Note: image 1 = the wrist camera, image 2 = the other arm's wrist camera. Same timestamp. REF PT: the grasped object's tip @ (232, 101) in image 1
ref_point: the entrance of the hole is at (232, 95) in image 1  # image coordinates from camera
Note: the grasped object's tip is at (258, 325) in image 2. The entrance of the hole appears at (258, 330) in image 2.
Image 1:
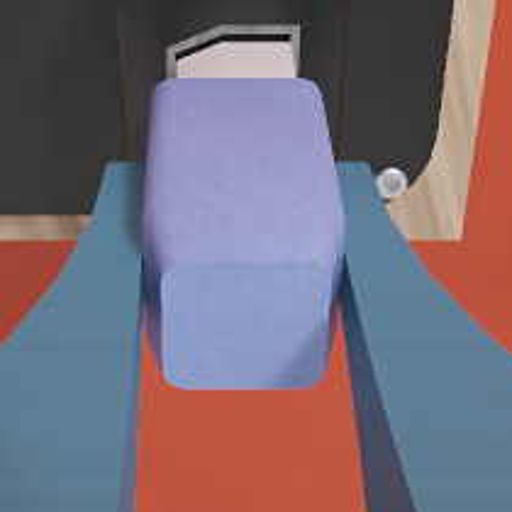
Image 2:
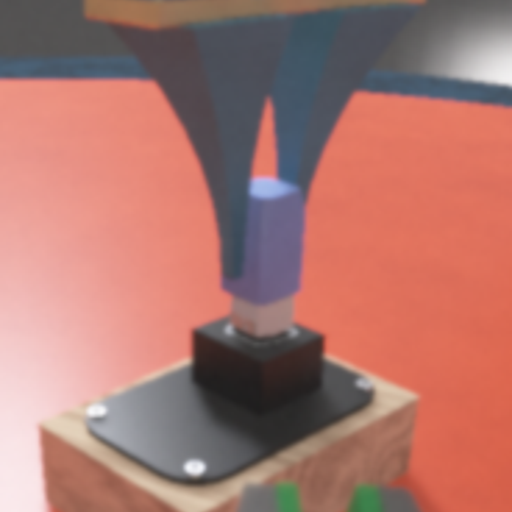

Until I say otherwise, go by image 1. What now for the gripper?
It's lined up and straight, so push it straight in.
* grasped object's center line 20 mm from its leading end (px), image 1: (238, 204)
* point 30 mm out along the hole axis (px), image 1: (241, 258)
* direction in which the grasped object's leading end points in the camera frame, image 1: [0.00, -0.54, 0.84]
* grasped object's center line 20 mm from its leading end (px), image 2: (262, 253)
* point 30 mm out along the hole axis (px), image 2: (263, 222)
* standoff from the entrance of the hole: 1.5 mm
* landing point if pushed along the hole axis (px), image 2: (258, 330)
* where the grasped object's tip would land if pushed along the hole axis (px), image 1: (231, 94)
